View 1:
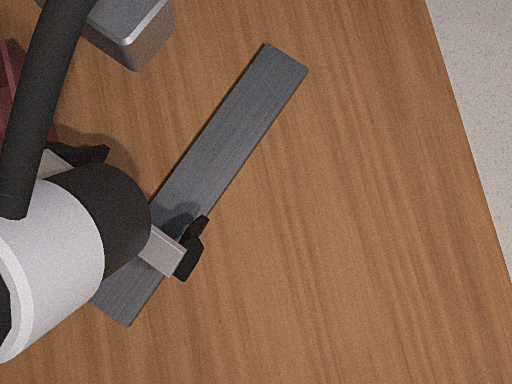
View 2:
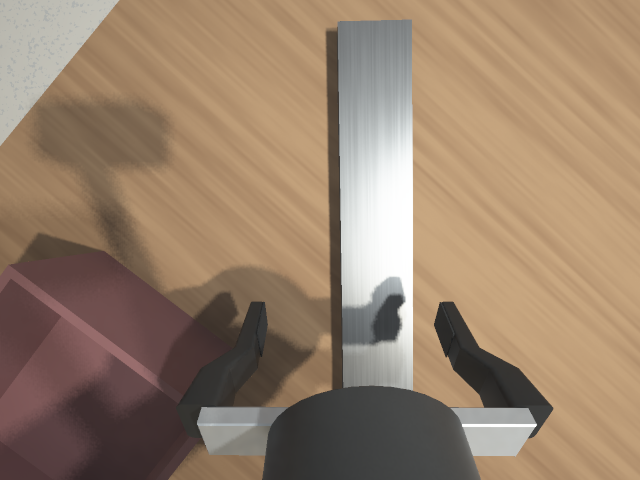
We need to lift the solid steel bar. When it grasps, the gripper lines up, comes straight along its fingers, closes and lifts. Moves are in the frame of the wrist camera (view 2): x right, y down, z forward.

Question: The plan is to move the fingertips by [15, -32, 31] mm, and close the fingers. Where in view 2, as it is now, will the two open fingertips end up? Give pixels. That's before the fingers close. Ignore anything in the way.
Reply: [303, 242] and [444, 242]

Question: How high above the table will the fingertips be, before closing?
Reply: 9 mm

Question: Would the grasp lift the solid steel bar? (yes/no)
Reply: yes
